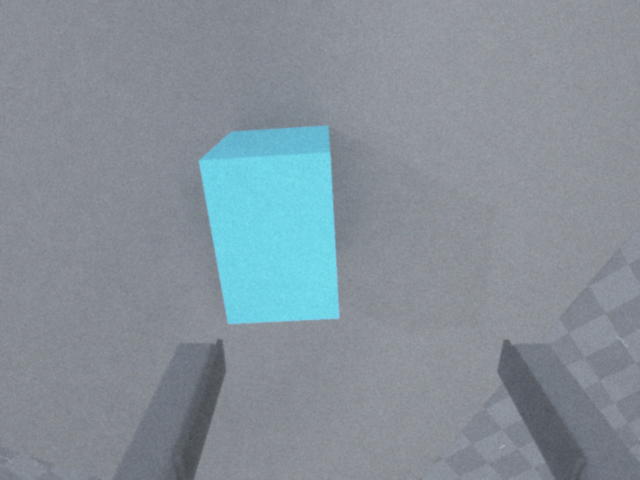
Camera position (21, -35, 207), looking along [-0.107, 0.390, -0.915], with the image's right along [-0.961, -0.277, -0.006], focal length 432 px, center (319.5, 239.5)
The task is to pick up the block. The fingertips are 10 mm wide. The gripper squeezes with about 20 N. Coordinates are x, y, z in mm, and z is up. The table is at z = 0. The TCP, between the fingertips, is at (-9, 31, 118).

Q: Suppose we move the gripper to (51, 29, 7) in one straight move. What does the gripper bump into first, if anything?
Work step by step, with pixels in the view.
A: Path of the gripper's tip: (361, 355) to (223, 170)
Height above the table: 118 mm to 7 mm
After 91 mm, a finger hits the block at (334, 231).
Answer: The block
